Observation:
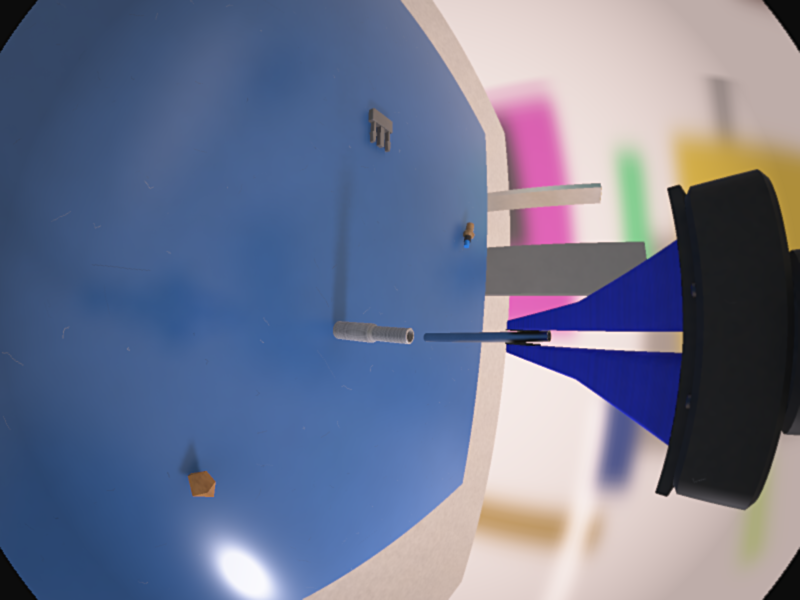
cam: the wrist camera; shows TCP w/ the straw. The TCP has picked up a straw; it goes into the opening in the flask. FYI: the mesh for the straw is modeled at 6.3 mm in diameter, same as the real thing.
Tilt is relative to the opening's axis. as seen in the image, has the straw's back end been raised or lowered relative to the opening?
it's been raised.
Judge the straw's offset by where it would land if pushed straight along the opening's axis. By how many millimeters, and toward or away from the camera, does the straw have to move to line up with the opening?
2.2 mm away from the camera.
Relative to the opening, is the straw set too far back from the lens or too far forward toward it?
Too far forward toward the lens, 2.2 mm.
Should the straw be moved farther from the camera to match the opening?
Yes
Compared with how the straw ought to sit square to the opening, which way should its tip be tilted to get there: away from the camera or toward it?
Toward it
